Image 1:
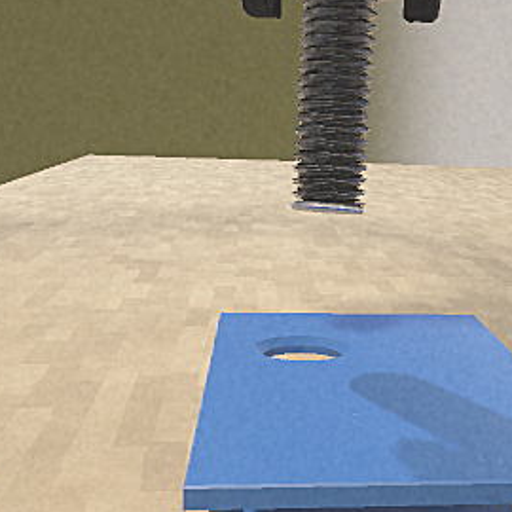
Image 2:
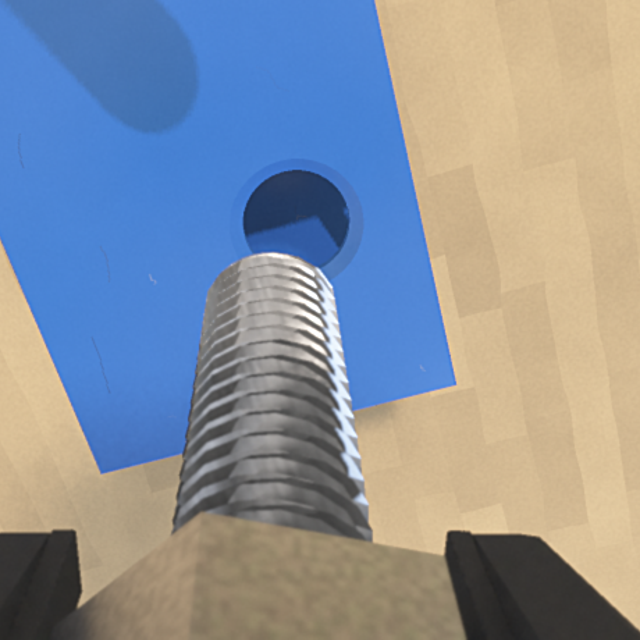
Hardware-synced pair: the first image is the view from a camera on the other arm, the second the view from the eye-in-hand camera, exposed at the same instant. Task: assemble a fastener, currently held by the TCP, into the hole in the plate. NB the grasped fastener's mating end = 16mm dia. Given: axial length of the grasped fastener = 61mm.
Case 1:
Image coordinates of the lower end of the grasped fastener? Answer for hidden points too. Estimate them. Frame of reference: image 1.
(327, 211)
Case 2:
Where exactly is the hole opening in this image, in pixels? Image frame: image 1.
(302, 347)
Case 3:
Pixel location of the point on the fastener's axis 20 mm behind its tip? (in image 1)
(333, 113)
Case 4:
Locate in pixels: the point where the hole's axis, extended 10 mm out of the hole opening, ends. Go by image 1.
(303, 301)
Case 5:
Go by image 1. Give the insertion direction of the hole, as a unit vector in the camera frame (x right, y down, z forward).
[-0.04, 0.96, 0.26]
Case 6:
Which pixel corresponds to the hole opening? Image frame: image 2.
(296, 226)
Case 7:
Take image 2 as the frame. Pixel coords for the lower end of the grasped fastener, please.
(270, 308)
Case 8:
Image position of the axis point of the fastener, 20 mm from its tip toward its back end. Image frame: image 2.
(270, 413)
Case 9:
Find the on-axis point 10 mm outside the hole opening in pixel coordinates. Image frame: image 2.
(299, 243)
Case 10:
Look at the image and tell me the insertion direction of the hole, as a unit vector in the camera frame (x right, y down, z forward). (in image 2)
[-0.01, -0.35, 0.94]
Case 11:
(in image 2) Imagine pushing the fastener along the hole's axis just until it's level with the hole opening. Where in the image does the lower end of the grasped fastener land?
(269, 242)
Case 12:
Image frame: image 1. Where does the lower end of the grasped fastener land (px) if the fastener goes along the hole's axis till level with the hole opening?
(324, 346)
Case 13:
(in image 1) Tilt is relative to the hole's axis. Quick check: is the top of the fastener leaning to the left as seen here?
No.
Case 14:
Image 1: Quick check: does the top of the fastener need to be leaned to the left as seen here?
Yes.
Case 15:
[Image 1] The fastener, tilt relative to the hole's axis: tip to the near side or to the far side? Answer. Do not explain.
Near side
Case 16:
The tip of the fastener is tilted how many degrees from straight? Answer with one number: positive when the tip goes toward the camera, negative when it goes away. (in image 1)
+9°
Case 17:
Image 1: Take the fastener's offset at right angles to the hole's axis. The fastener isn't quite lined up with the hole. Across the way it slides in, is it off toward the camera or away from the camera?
away
